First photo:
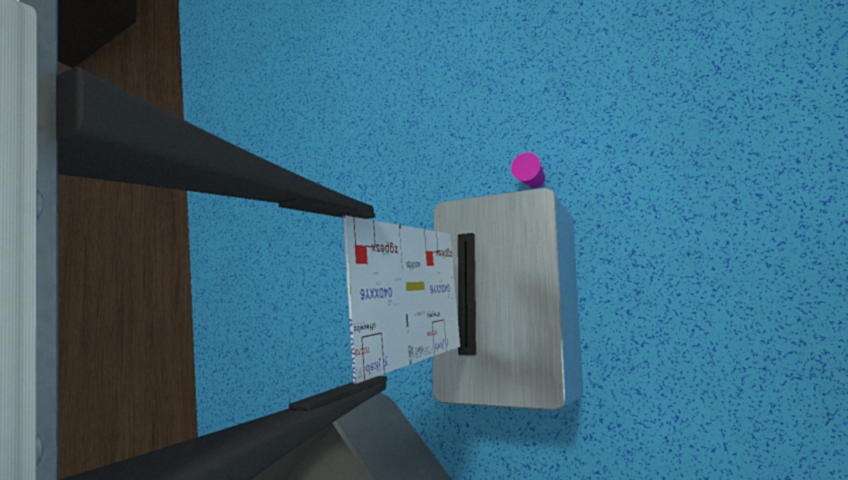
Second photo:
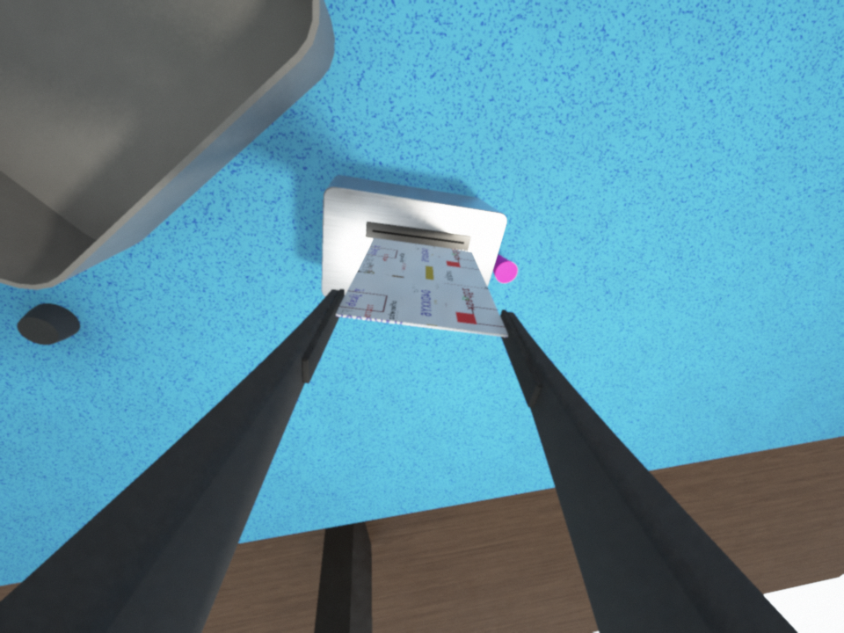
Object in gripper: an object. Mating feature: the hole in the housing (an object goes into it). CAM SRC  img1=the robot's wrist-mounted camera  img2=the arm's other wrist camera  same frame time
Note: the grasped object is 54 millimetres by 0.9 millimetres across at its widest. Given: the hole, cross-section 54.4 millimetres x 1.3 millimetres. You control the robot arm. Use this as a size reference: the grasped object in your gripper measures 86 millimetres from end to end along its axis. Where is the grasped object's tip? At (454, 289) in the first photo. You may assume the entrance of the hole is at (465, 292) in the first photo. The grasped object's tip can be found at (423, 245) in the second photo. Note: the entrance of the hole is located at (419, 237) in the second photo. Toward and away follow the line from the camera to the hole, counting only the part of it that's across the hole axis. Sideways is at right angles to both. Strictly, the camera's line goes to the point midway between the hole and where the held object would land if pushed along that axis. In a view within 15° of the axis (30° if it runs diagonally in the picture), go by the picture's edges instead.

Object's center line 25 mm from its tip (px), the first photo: (431, 291)
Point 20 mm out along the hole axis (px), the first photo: (449, 288)
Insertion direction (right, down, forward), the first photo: [0.45, 0.20, 0.87]
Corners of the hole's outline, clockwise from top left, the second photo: (374, 230), (462, 241), (462, 243), (374, 232)
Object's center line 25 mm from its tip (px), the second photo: (423, 260)
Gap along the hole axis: 15.2 mm
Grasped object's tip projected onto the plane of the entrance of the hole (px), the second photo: (419, 237)
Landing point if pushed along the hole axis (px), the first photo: (466, 292)

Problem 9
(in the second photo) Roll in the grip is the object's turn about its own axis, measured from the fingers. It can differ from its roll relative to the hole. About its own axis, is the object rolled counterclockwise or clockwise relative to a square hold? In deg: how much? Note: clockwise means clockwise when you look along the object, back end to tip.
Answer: 0°

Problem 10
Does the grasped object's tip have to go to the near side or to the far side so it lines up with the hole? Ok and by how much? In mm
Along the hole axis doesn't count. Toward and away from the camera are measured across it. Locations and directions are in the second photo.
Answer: 0.1 mm to the near side

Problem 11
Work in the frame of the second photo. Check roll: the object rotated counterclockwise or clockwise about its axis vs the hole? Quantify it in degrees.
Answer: 2° counterclockwise

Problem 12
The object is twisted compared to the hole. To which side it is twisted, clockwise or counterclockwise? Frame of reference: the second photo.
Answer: Counterclockwise

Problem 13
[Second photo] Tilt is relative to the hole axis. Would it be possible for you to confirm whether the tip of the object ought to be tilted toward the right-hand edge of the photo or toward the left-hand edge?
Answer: It ought to be tilted toward the left-hand edge.

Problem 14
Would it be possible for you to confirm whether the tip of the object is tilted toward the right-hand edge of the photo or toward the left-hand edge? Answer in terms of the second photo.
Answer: It is tilted toward the right-hand edge.

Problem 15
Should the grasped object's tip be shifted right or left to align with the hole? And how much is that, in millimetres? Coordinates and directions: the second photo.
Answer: 0.1 mm right

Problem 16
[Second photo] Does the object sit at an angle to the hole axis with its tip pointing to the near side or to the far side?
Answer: Far side

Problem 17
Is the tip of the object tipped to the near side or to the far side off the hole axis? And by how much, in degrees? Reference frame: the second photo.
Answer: 5° to the far side
